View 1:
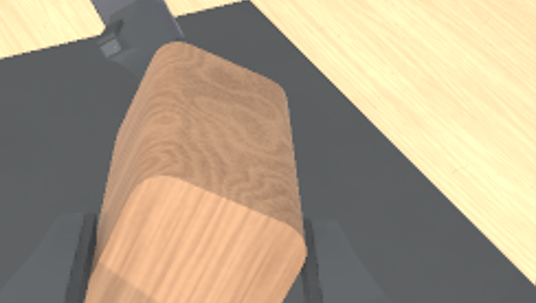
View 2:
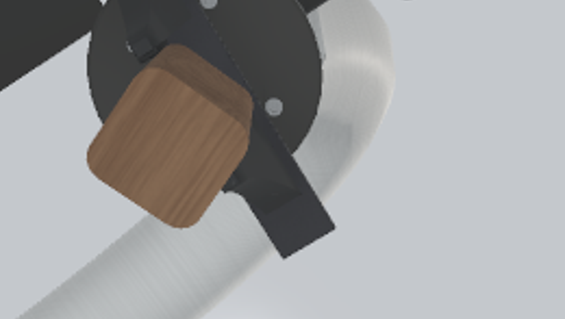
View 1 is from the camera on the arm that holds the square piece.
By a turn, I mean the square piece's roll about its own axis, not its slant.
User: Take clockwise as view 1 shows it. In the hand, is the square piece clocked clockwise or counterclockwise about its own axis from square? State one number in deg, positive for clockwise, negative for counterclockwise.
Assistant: 23

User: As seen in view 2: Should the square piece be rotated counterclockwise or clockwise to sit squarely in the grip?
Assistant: Clockwise

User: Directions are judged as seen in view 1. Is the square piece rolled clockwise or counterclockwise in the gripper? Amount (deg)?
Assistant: Clockwise, 23 degrees

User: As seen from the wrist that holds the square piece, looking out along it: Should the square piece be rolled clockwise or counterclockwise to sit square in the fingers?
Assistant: Counterclockwise
